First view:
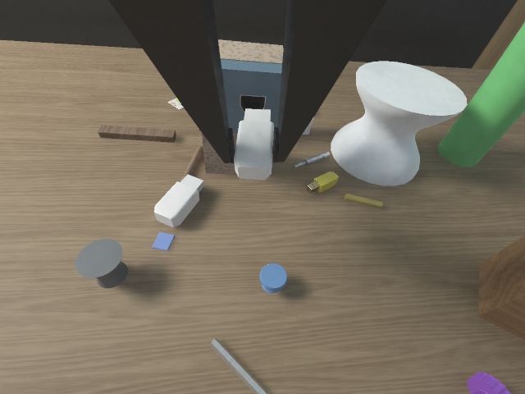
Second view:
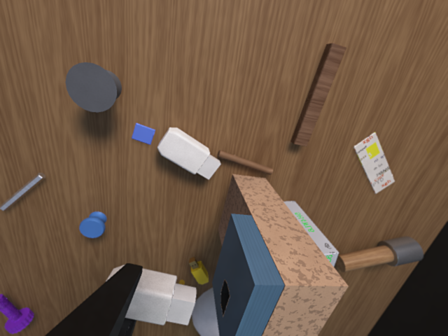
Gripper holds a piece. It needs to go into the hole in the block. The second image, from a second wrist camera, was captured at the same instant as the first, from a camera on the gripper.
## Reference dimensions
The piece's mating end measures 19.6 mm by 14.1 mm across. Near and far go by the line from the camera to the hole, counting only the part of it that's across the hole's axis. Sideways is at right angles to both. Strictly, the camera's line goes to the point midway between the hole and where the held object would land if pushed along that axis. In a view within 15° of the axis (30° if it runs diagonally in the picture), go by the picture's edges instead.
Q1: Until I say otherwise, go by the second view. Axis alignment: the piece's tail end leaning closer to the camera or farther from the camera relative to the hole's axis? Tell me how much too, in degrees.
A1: Farther, 2 degrees

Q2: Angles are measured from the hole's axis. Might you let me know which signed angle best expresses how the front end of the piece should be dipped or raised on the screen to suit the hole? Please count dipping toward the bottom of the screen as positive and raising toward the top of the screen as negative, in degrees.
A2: -10°

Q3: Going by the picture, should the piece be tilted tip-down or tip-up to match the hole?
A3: tip-up

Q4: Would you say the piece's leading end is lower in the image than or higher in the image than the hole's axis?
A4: Lower

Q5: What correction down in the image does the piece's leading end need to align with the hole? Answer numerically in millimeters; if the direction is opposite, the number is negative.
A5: -5
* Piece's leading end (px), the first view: (258, 116)
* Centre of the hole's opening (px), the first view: (252, 104)
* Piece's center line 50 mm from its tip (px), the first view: (253, 166)
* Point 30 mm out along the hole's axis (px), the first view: (252, 125)
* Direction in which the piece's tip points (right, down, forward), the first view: [0.06, -0.85, 0.52]
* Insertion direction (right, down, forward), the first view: [-0.03, -0.76, 0.65]
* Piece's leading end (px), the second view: (192, 304)
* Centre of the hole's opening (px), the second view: (224, 295)
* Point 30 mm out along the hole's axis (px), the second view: (181, 295)
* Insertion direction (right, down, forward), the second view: [0.97, 0.13, 0.22]
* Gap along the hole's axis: 22 mm
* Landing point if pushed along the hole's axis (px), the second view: (223, 304)
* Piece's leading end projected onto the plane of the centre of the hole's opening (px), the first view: (257, 101)

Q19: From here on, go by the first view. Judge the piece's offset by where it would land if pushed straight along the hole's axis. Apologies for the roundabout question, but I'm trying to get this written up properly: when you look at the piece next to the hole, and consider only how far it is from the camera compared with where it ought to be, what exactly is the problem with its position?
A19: It's too close to the camera

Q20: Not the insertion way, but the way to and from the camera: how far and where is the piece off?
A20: 3 mm too close to the camera

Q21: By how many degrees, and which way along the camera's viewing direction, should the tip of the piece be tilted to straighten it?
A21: 9° away from the camera

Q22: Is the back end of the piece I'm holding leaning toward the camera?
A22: No.
